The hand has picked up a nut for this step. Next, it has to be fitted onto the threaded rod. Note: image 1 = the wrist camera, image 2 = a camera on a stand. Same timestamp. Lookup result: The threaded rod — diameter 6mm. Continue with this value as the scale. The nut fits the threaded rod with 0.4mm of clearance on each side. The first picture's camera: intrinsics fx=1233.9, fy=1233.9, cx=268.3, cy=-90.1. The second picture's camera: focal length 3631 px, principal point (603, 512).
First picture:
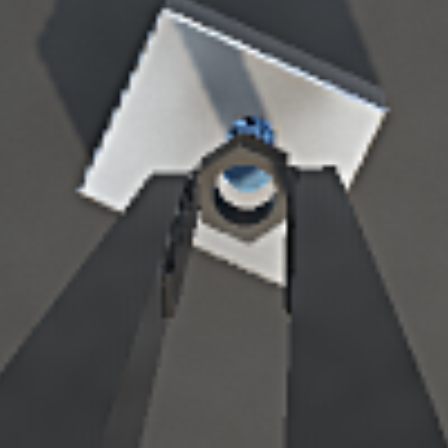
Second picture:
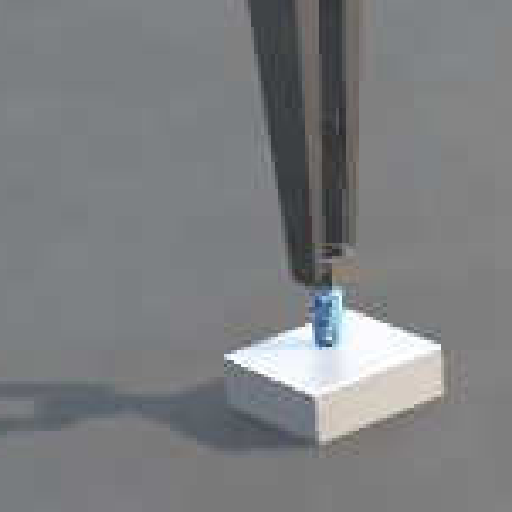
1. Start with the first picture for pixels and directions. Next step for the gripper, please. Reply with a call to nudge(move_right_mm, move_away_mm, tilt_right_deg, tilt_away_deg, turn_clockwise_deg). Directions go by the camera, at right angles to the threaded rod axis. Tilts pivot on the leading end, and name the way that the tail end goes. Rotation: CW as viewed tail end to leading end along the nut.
nudge(-0.1, -0.3, 0, 0, 0)
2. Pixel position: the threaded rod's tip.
(247, 168)
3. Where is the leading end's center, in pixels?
(246, 178)
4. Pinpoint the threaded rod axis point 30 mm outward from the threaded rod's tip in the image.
(230, 285)
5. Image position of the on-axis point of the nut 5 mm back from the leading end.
(244, 195)
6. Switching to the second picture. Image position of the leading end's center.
(326, 278)
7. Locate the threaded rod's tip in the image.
(325, 290)
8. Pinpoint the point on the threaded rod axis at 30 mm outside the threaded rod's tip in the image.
(316, 134)
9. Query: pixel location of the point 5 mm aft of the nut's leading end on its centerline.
(325, 253)
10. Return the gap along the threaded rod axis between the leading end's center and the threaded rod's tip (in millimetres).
2.3
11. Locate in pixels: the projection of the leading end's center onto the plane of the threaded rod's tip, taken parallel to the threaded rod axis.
(327, 290)
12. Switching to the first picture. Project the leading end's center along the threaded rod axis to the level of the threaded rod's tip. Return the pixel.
(248, 171)
